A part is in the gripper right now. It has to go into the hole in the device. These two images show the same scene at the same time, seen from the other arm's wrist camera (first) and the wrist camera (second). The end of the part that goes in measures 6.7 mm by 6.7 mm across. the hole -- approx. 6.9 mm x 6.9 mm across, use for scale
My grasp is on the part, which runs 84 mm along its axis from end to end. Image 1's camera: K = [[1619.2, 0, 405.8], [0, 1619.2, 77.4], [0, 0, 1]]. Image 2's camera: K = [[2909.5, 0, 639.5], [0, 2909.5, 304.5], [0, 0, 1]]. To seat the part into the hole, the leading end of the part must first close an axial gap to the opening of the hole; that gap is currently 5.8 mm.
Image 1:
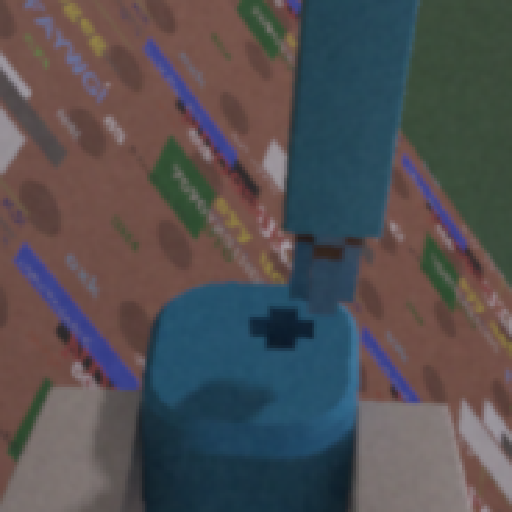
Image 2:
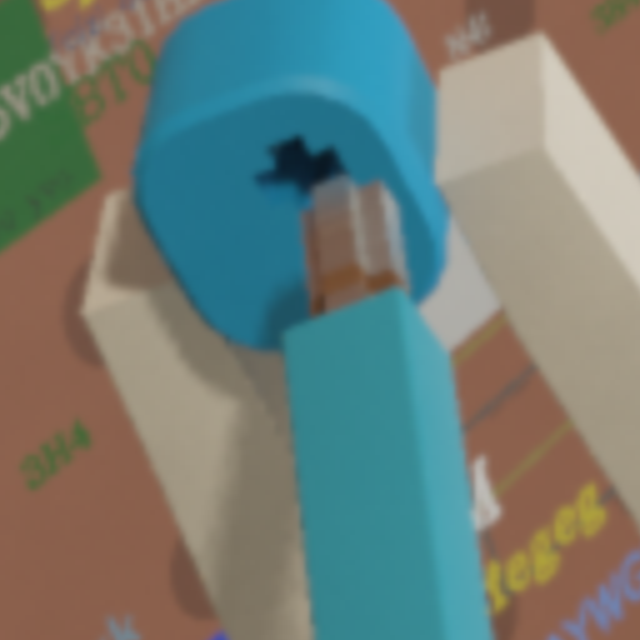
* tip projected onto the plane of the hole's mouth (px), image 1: (319, 334)
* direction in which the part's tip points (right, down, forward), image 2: [-0.16, -0.72, 0.68]
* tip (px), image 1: (321, 290)
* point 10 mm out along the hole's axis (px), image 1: (285, 251)
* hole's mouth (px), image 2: (301, 177)
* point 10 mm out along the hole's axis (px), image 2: (293, 246)
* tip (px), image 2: (348, 206)
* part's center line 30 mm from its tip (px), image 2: (387, 512)
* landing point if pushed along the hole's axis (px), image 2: (352, 167)
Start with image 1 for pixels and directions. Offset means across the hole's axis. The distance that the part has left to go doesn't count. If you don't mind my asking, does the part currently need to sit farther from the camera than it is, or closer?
farther
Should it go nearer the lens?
No
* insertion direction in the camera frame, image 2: [-0.03, -0.55, 0.83]
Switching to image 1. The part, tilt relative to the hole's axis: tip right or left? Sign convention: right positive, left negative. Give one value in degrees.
-2
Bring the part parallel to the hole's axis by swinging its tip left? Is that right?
no
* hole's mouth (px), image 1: (281, 327)
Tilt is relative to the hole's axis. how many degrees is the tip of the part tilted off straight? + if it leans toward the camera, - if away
-15°
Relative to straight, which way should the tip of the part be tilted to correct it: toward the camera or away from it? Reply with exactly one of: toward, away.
toward
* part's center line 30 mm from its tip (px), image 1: (346, 87)
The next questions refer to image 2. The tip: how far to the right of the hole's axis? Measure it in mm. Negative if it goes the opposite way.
3.8
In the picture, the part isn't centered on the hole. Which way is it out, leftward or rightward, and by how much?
Rightward, 3.8 mm
